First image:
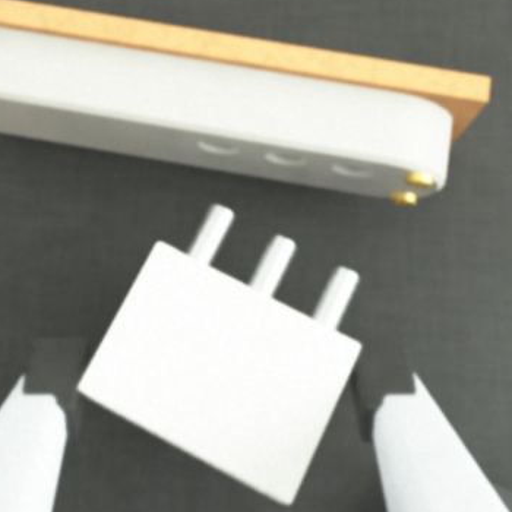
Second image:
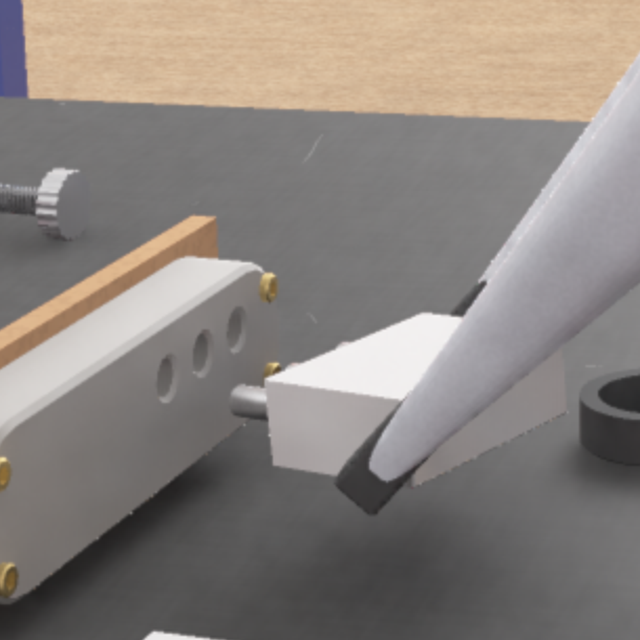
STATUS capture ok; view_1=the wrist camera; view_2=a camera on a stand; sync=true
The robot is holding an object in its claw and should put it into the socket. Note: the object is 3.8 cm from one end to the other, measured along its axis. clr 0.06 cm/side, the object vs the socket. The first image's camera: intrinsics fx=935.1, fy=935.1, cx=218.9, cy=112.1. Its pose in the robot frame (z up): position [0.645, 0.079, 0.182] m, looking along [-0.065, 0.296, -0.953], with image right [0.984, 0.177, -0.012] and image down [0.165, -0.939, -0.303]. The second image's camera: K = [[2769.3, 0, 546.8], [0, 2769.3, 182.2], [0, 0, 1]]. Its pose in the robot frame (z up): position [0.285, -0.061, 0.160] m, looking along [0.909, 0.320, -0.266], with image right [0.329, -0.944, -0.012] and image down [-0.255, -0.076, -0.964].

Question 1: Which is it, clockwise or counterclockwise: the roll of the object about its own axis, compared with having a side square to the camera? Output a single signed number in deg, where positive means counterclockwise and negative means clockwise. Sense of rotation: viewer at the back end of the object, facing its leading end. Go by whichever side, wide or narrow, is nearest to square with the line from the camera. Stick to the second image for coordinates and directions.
22
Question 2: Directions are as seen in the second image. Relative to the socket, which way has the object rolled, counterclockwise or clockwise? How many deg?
1 degree clockwise
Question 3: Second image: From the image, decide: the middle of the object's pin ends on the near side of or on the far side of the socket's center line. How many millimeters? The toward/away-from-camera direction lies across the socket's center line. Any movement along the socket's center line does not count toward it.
3 mm to the far side
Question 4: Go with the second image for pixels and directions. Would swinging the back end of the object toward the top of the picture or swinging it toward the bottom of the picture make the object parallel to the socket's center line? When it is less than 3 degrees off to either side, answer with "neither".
neither
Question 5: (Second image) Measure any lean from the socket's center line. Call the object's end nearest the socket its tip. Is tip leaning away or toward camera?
away
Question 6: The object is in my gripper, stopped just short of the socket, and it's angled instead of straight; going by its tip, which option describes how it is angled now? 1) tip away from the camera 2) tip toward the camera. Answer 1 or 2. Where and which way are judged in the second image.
1
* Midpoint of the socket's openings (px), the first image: [285, 159]
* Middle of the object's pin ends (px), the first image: [284, 242]
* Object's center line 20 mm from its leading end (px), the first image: [232, 346]
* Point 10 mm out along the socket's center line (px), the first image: [276, 214]
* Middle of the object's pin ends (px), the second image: [293, 378]
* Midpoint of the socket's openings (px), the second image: [203, 353]
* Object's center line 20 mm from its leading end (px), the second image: [394, 393]
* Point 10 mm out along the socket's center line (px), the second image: [263, 359]
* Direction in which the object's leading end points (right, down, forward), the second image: [-0.80, -0.07, 0.59]
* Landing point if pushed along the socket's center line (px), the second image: [210, 369]
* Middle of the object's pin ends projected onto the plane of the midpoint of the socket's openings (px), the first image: [296, 166]
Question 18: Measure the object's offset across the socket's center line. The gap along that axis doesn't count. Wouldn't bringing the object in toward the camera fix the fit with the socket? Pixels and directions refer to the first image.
Yes
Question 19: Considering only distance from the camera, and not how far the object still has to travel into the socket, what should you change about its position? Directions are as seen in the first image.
Move it closer to the camera
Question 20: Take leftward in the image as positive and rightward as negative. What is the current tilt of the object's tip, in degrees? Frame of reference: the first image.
-17°
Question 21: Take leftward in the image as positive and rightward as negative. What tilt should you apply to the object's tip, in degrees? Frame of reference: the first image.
17°
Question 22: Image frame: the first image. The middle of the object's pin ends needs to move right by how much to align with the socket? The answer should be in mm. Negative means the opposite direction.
-2
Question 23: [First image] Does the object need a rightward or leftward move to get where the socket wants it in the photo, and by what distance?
Leftward, 2 mm
